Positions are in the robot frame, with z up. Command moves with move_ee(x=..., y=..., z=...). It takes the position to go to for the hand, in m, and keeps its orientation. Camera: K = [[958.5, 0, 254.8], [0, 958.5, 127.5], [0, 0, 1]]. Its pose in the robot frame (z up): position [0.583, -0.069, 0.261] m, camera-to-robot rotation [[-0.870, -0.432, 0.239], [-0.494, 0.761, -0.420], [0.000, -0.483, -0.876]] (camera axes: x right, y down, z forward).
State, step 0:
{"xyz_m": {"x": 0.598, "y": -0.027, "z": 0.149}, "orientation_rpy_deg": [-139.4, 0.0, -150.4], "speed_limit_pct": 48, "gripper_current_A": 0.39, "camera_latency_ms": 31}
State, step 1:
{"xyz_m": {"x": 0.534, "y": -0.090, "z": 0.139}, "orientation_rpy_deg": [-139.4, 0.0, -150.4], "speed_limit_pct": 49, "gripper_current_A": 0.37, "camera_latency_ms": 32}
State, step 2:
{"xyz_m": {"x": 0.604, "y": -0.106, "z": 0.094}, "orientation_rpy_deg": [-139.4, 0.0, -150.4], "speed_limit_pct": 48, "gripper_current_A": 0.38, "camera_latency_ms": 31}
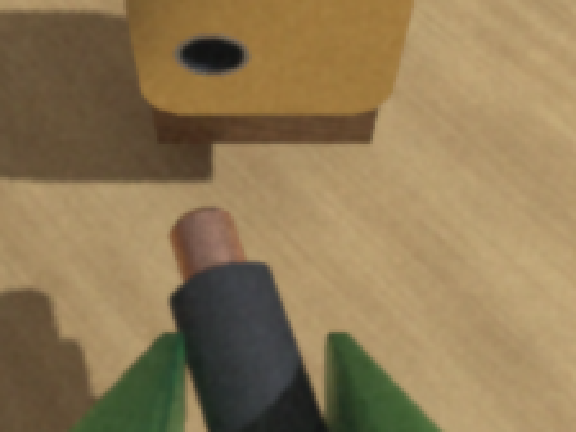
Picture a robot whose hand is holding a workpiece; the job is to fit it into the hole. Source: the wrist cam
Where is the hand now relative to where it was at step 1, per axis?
{"x": 0.070, "y": -0.016, "z": -0.045}
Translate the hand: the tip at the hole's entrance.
move_ee(x=0.617, y=-0.133, z=0.104)
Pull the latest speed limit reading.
48%
